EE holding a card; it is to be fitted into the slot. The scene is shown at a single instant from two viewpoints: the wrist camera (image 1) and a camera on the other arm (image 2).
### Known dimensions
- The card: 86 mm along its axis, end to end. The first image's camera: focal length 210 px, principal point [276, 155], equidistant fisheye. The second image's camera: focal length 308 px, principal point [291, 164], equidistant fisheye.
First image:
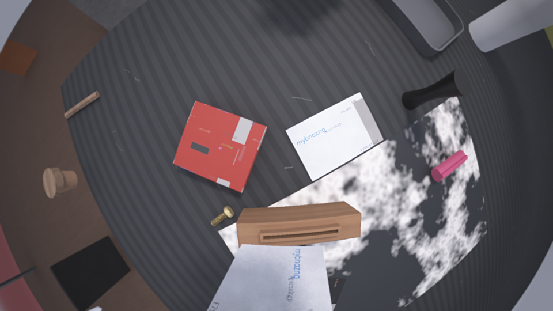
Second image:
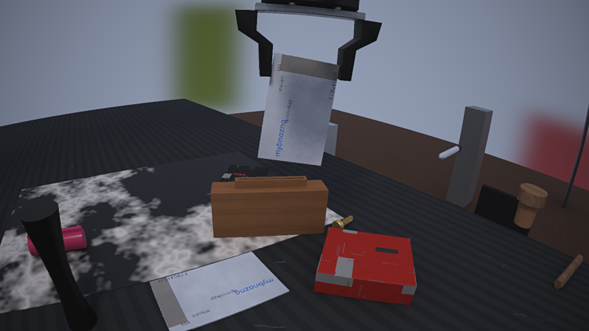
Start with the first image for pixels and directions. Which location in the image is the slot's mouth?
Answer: [301, 235]

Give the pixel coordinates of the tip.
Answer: [281, 246]

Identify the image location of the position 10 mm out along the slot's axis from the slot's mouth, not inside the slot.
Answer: [303, 240]

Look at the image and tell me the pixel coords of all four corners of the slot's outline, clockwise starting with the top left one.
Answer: [263, 236], [338, 229], [338, 232], [263, 239]

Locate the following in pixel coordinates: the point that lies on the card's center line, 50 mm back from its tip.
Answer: [271, 299]

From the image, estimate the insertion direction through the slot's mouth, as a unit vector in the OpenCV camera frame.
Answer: [-0.02, -0.02, 1.00]

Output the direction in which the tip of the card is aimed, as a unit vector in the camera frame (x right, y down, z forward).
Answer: [0.11, -0.12, 0.99]

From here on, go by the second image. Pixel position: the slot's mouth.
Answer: [271, 178]

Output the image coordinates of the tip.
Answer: [289, 161]

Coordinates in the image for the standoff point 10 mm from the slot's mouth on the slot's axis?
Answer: [271, 167]

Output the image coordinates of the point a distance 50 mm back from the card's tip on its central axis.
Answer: [300, 102]

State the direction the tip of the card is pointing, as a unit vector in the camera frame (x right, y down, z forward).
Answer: [-0.17, 0.96, 0.24]

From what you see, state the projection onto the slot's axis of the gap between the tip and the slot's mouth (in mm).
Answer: 14 mm

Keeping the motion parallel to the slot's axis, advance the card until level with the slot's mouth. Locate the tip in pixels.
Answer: [288, 177]

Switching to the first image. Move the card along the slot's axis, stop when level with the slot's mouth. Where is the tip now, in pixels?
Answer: [280, 238]

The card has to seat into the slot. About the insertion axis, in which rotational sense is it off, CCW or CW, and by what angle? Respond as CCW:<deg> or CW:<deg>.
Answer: CW:2

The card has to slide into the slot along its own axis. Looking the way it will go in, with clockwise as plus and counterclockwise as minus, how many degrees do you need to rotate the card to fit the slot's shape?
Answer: -2°

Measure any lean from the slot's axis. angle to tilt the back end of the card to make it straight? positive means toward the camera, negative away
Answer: +4°

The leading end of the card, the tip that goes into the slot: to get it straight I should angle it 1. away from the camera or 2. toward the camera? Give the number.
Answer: 1

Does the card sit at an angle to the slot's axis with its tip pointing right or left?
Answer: right

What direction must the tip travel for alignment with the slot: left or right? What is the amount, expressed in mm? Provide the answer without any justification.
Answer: right, 15 mm

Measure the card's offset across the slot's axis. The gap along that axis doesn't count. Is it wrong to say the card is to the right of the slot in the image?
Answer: Yes

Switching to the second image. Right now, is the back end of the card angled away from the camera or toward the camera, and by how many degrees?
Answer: Away from the camera, 6 degrees

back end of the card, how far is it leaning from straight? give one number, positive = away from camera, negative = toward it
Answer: +6°
